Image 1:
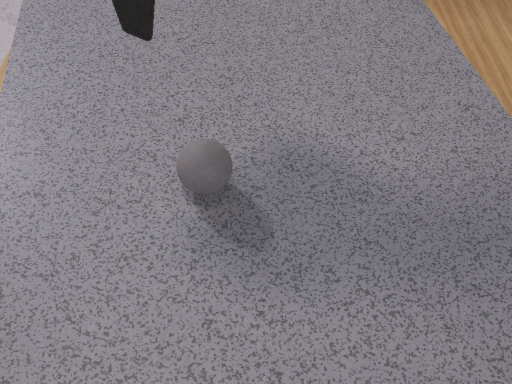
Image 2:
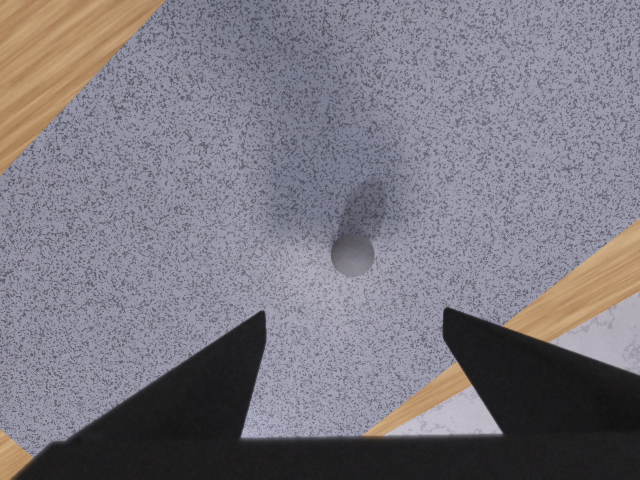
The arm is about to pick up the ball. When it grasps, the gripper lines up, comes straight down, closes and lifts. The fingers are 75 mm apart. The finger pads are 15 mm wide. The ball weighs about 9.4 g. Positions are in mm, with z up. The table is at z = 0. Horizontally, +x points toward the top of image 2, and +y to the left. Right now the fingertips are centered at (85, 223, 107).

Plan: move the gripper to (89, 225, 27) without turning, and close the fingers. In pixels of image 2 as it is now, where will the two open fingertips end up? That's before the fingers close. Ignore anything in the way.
(283, 271) and (393, 269)

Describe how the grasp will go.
It slips out of the fingers as they lift.

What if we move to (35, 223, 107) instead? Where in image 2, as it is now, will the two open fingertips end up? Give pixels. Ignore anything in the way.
(269, 432) and (436, 430)

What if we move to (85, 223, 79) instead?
(275, 302) and (420, 300)
